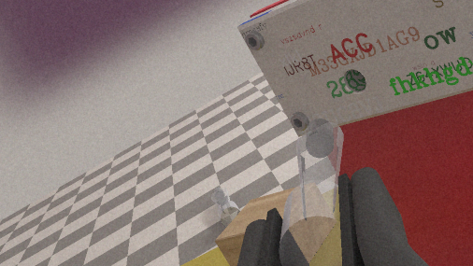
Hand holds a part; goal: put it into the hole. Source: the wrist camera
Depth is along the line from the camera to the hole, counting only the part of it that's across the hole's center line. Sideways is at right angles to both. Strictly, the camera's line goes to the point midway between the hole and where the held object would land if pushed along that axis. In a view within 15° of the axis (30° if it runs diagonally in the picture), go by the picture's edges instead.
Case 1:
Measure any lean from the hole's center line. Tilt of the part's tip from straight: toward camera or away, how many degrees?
Away, 31.8°
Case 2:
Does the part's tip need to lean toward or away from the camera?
It needs to lean toward the camera.
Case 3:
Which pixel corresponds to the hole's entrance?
(354, 81)
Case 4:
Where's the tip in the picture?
(320, 130)
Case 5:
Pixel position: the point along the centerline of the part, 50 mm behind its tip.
(318, 214)
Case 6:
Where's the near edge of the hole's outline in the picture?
(361, 74)
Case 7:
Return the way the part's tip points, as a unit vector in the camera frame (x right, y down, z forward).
[0.00, -0.25, 0.97]
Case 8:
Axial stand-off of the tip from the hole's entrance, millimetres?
21.4 mm
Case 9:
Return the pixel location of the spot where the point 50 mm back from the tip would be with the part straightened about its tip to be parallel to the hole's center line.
(196, 254)
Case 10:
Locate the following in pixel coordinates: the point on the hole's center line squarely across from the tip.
(315, 119)
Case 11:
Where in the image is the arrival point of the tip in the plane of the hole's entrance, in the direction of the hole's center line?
(358, 92)
